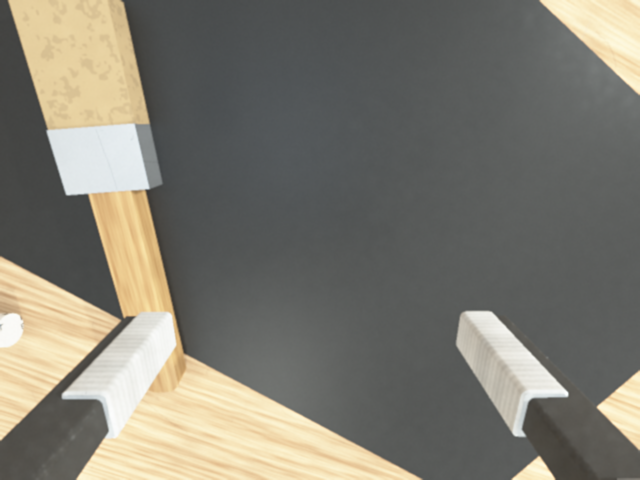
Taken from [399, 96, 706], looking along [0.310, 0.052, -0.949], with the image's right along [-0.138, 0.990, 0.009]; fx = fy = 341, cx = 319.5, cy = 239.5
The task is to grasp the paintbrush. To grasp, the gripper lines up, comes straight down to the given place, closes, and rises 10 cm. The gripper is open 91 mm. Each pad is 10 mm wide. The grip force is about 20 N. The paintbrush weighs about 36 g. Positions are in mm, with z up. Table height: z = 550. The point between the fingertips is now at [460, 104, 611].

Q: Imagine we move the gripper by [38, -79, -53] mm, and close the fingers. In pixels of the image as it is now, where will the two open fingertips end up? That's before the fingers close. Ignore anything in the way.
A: [54, 315] and [240, 315]

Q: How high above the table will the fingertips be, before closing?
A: 8 mm

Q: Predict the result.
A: It's held firmly, and lifts cleanly.
